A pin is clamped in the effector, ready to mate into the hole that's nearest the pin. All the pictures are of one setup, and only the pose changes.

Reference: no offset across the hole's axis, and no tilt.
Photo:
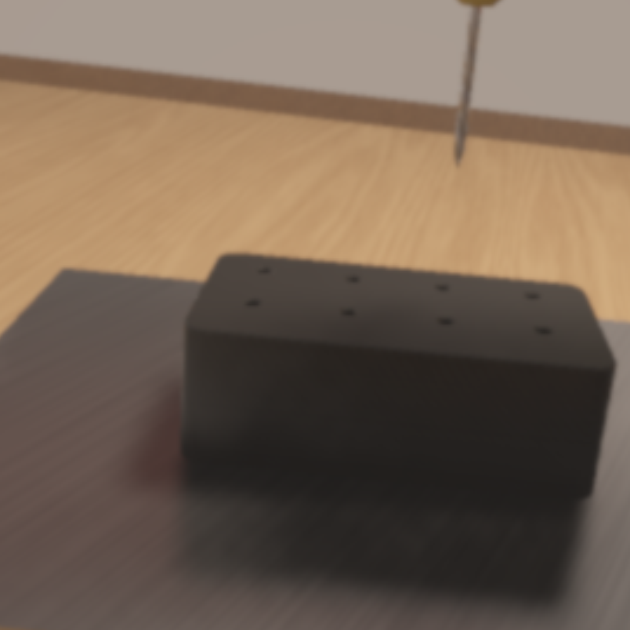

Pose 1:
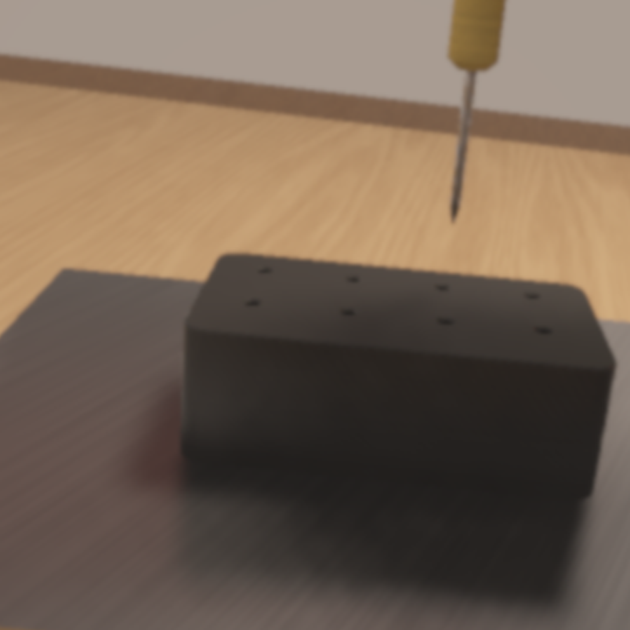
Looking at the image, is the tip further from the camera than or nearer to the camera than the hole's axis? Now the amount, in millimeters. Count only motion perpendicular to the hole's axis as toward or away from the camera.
further, 1.9 mm
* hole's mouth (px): [442, 287]

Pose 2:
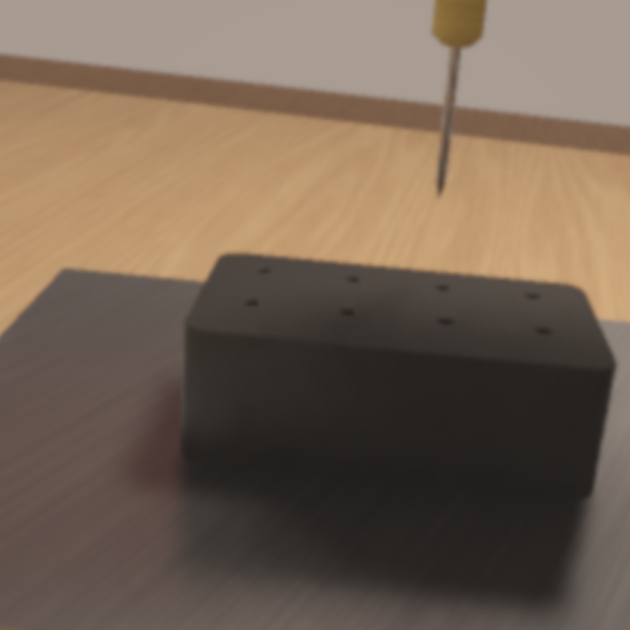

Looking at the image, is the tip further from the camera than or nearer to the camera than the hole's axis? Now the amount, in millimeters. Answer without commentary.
further, 4.2 mm
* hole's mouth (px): [442, 287]

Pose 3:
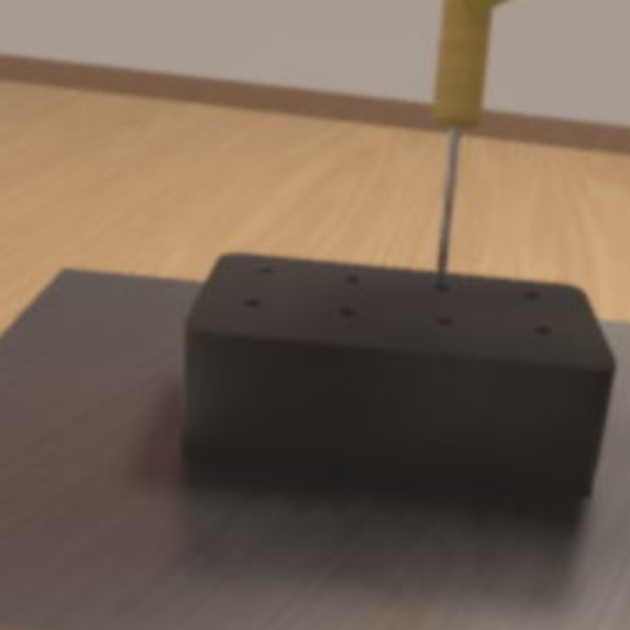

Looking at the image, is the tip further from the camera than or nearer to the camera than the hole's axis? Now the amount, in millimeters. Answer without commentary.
nearer, 1.1 mm
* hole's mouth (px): [442, 287]

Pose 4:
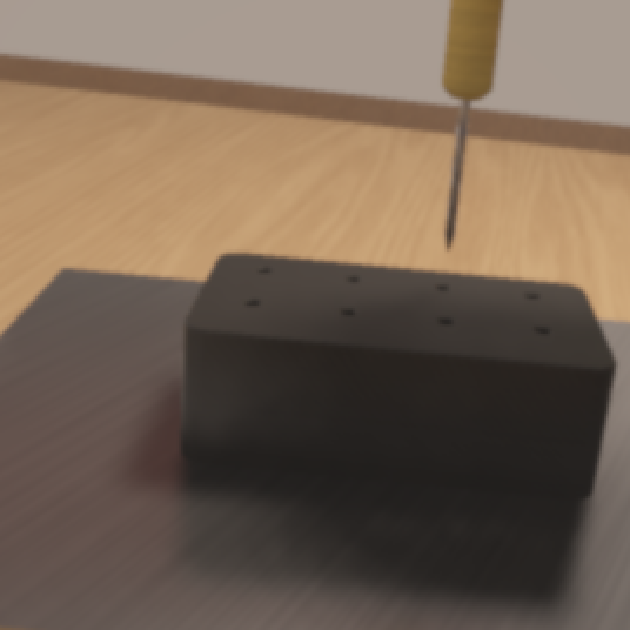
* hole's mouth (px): [442, 287]

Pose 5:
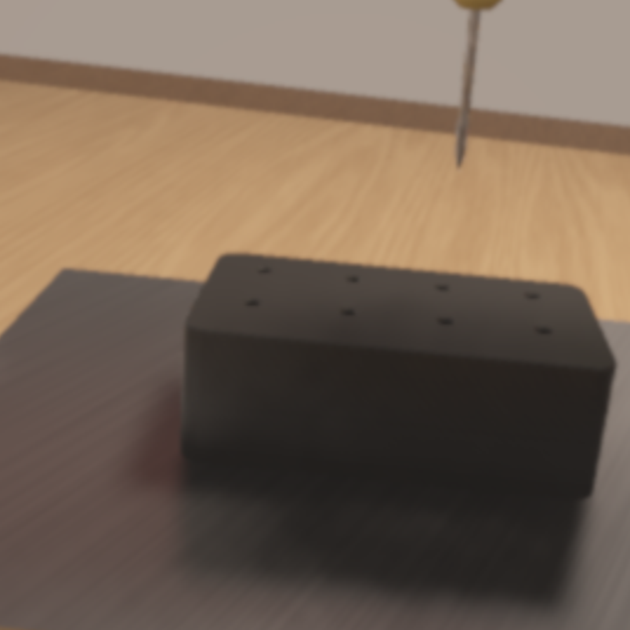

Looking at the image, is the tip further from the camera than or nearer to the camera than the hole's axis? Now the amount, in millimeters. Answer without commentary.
further, 1.3 mm
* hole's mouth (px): [442, 287]

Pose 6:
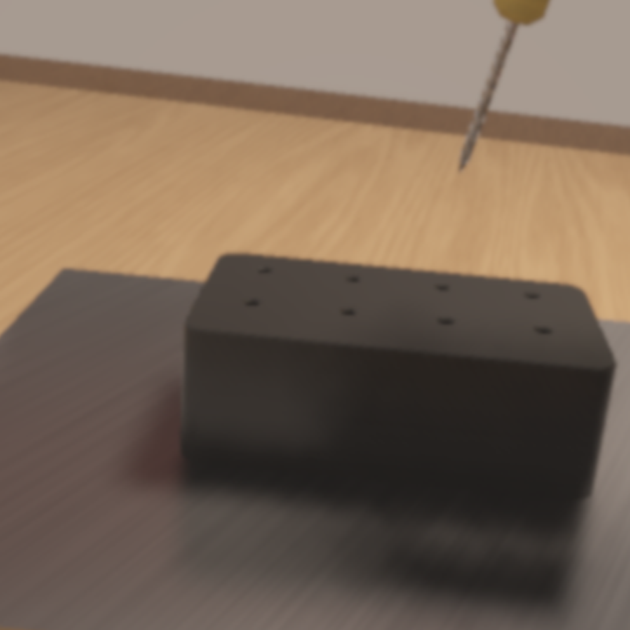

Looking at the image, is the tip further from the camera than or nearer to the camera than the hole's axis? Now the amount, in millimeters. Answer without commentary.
nearer, 2.4 mm
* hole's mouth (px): [442, 287]

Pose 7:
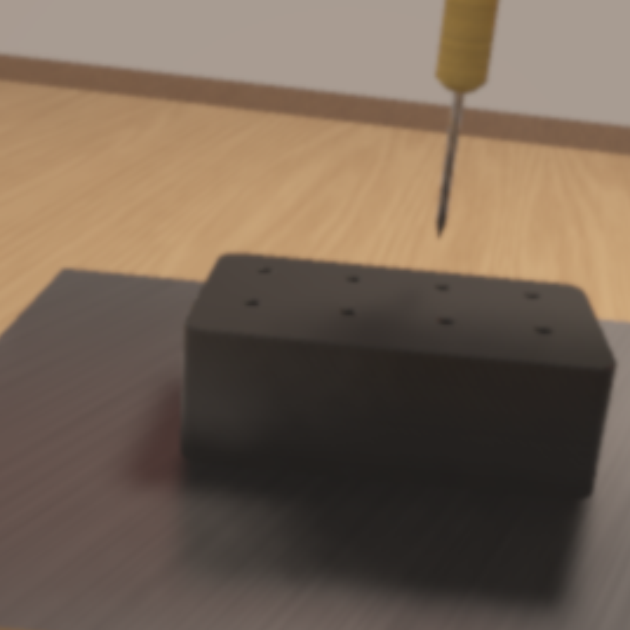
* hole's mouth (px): [442, 287]
